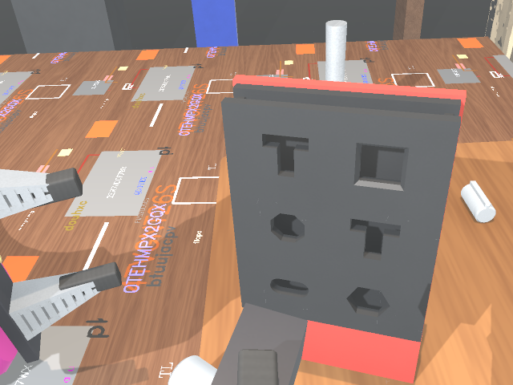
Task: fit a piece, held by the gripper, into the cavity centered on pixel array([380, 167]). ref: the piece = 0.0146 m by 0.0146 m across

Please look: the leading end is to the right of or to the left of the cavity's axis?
Left
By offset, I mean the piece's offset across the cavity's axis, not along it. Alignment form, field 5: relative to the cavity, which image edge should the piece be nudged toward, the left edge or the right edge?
Right edge
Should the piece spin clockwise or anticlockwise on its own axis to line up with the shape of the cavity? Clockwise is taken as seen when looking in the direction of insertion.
Anticlockwise
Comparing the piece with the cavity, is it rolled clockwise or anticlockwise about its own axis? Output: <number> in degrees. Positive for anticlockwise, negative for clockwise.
-7
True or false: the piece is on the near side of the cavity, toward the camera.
True
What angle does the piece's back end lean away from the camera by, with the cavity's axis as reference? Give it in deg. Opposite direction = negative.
4
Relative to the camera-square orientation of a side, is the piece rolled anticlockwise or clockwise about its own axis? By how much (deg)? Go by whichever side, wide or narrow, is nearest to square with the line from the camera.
Anticlockwise, 8 degrees
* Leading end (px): x=274, y=329
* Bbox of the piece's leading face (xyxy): [244, 301, 308, 356]
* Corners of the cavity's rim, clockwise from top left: x=360, y=146, x=404, y=151, x=399, y=187, x=358, y=182
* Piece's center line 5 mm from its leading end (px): x=268, y=347
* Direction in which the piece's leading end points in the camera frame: [0.31, -0.61, 0.73]
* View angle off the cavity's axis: 32 degrees
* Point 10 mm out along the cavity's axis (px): x=377, y=182
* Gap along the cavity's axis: 90 mm
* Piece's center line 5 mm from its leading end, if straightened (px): x=268, y=346
